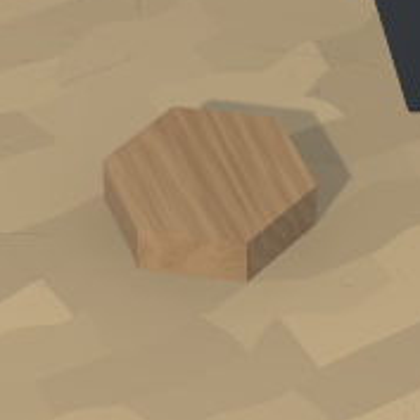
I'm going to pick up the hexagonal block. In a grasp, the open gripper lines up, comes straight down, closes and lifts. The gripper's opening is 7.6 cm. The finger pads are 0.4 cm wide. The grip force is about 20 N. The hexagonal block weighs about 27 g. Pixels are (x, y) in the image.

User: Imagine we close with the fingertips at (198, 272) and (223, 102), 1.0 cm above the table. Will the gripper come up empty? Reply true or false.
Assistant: false
